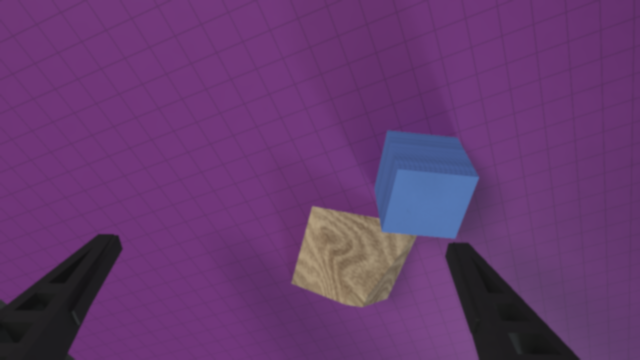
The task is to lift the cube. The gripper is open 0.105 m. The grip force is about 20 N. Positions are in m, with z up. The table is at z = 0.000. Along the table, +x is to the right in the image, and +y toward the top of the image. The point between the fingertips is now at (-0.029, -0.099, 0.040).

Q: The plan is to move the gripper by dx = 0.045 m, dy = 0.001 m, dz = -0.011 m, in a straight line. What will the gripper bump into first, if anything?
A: Nothing

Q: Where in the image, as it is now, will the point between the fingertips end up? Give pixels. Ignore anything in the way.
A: (418, 222)

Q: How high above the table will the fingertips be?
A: 0.029 m

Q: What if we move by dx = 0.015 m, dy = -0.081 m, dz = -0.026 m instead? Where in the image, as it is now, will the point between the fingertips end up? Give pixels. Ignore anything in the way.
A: (327, 332)

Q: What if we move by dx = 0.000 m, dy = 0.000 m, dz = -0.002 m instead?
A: (284, 240)
